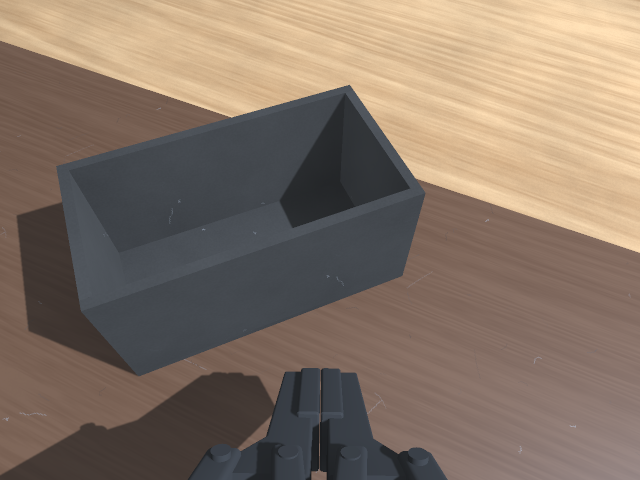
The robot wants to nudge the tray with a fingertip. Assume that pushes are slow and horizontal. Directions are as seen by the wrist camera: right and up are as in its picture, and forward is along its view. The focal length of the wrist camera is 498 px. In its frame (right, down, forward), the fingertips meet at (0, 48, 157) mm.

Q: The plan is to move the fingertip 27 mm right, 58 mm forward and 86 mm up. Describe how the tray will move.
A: It slides, and turns counterclockwise by about 30° (seen from above).

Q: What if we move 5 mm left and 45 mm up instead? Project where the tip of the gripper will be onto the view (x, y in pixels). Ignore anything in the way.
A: (304, 251)

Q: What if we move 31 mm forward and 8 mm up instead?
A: (320, 348)

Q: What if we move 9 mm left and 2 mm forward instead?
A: (293, 391)

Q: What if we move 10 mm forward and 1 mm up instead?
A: (320, 381)
